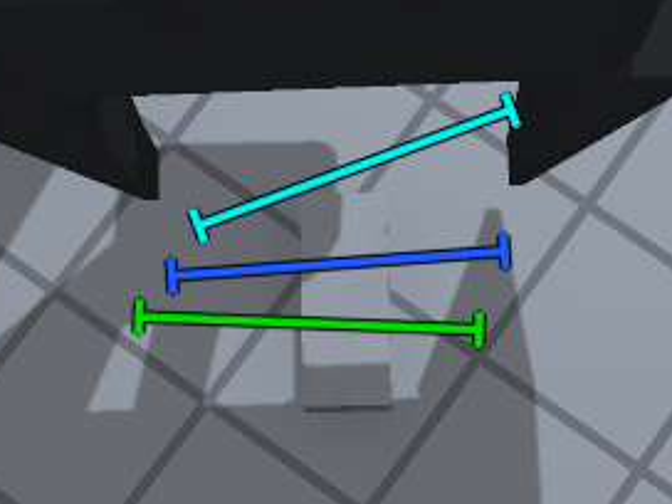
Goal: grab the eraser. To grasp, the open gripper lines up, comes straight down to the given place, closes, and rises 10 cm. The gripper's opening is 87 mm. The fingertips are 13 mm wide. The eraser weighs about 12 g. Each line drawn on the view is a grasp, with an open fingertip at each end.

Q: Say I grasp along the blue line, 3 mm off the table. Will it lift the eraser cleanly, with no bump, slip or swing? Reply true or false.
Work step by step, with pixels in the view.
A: Open fingertips: (172, 275) and (504, 251)
Way in: clear.
The fingers overlap it by 9 mm from their tips.
Width at the pads: 21 mm
Once gripped, the pads press on it head-on.
Weight: about 12 g
Center of mass: (346, 302), 11 mm horizontally from the middle of where it's gripped
The pads can hold that.
Answer: true
